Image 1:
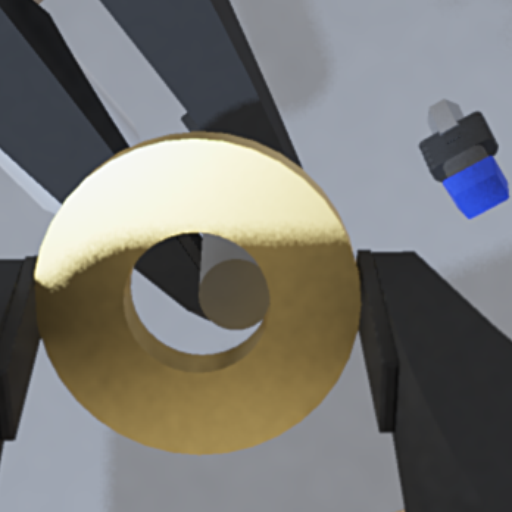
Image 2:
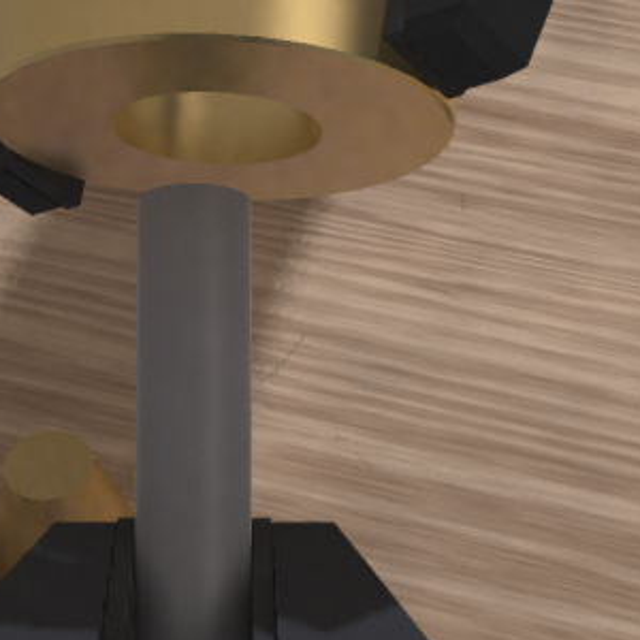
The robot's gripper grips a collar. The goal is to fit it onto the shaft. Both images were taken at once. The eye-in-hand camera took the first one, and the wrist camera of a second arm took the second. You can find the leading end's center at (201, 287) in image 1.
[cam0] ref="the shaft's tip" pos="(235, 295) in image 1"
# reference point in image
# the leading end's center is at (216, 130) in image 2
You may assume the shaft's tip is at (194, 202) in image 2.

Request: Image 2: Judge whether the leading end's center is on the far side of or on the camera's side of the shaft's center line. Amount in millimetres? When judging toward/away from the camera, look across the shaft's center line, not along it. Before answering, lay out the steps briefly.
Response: Image 2: leading end at (216, 130), shaft at (194, 202)
Image 1: leading end at (201, 287), shaft at (235, 295)
Let g be the gap along the axis, d the offset away from image 2's camera, and s the offset to the right in image 2
s ≈ 1.6 mm
In image 2 it looks 4.9 mm out along the axis: 0.95 g - 0.32 d = 4.9
In image 1 it looks -0.9 mm out along the axis: 0.26 g + 0.75 d + 0.61 s = -0.9
Solving: g = 3.9 mm, d = -3.8 mm
Answer: 3.8 mm to the camera's side
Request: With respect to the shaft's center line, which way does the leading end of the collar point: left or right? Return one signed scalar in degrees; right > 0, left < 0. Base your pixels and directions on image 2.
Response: -2
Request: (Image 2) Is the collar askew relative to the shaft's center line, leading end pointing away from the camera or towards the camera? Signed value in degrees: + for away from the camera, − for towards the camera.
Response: 2
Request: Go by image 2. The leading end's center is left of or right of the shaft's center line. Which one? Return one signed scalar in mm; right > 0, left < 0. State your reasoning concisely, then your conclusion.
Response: Leading end at (216, 130), shaft at (194, 202)
Gap along the axis ≈ 3.9 mm
Pushed straight on, it lands at (216, 184)
Its miss has a component of 22.2 px right
Scale that way ≈ 14.13 px/mm
Offset = 22.2 / 14.13 = 1.6 mm
Answer: 1.6
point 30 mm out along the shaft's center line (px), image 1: (239, 386)
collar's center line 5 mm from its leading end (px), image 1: (197, 300)
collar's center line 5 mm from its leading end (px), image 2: (219, 60)
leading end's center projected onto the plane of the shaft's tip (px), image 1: (201, 278)
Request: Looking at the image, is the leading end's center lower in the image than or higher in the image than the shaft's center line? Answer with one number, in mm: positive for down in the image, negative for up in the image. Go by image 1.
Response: -1.9
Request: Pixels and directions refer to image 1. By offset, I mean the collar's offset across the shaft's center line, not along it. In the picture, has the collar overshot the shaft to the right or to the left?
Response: It has overshot to the left.
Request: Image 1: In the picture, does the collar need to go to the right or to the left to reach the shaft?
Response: It needs to go to the right.
